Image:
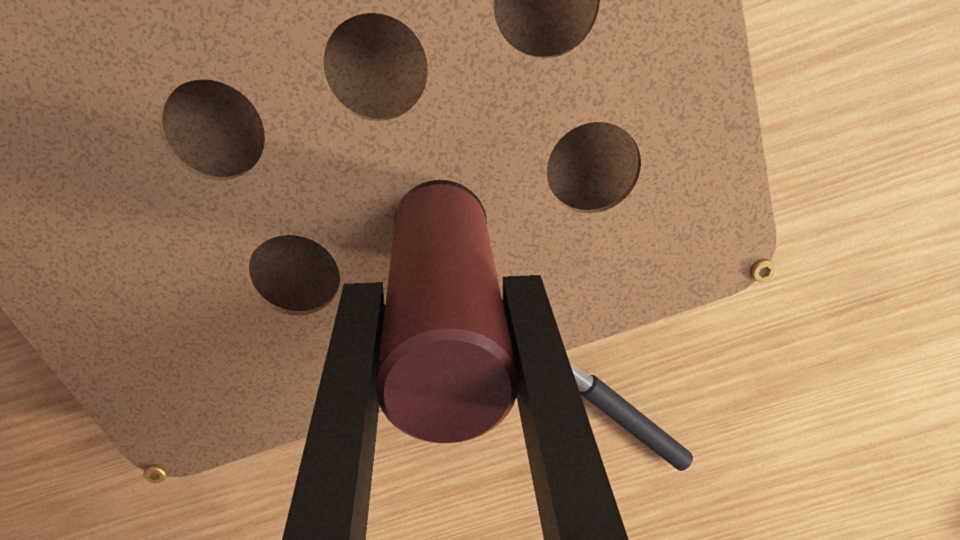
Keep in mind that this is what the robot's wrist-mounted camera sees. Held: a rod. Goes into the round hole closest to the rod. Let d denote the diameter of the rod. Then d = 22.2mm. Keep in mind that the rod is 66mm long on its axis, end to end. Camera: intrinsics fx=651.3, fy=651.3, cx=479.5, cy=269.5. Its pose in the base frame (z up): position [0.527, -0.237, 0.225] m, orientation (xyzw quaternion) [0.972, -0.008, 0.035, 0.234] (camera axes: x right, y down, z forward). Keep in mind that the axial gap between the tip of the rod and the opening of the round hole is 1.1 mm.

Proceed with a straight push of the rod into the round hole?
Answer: Yes. It's lined up and straight, so slide it straight in.
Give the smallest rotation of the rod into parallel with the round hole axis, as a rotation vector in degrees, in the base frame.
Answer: [0, 0, 0]
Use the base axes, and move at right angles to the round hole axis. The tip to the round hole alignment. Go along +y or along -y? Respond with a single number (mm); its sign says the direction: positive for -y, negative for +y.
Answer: 0.1
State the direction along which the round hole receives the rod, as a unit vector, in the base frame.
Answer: [0.00, 0.00, -1.00]
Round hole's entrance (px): [440, 224]
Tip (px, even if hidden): [440, 225]
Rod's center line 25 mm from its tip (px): [442, 272]
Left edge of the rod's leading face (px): [400, 227]
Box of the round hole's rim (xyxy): [393, 179, 486, 265]
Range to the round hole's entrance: 16.1 cm
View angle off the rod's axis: 23°
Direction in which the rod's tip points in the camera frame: [-0.07, -0.45, 0.89]
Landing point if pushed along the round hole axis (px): [440, 223]
